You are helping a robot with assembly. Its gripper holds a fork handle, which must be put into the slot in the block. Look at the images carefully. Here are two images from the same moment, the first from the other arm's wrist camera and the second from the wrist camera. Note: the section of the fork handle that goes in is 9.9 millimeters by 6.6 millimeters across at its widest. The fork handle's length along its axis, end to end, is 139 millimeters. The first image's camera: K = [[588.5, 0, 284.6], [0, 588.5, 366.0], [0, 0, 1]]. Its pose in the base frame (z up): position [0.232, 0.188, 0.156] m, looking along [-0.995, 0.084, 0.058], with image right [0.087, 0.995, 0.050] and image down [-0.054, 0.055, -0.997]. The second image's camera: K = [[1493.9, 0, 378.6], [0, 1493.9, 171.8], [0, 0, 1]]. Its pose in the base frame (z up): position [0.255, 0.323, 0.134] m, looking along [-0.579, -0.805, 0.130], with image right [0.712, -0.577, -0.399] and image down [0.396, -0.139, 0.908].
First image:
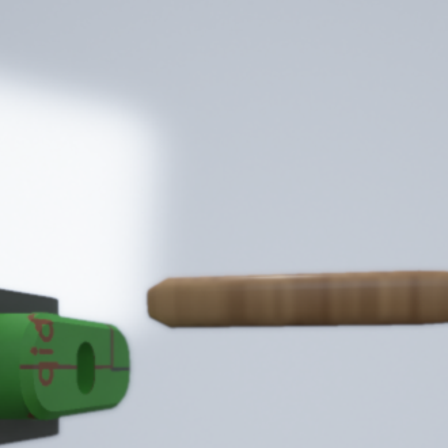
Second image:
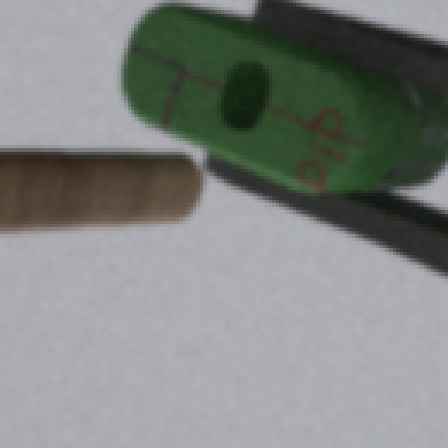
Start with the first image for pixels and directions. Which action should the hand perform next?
Roll the fork handle 8° clockwise, as seen from its tail end. Shift the fork handle 0.013 m down in the image and 0.004 m away from the camera. Then push it straight in.
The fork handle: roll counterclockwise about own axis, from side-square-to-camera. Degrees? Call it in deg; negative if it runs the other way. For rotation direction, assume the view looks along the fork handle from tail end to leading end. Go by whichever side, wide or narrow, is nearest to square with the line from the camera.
1
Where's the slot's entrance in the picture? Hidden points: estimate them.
(86, 368)
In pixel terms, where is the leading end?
(150, 303)
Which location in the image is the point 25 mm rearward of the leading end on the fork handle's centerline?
(277, 300)
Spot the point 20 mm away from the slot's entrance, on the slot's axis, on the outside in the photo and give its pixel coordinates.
(179, 368)
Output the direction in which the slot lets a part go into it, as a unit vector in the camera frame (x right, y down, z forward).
[-0.99, 0.00, 0.17]
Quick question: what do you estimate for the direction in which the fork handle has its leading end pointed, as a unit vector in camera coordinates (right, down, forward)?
[-0.99, 0.00, 0.17]
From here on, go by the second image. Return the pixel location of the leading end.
(190, 187)
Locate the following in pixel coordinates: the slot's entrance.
(244, 95)
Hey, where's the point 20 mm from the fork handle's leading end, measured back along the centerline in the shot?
(110, 188)
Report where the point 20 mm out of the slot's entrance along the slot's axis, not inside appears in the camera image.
(174, 89)
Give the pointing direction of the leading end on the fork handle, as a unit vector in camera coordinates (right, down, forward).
[0.40, 0.00, 0.92]
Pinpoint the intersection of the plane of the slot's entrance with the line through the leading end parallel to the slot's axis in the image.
(245, 186)
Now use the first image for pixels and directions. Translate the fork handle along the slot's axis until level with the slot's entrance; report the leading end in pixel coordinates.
(73, 304)
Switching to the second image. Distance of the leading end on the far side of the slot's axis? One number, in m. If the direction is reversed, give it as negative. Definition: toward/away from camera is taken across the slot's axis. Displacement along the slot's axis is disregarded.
-0.001
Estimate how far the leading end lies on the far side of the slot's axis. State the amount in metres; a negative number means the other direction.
-0.001
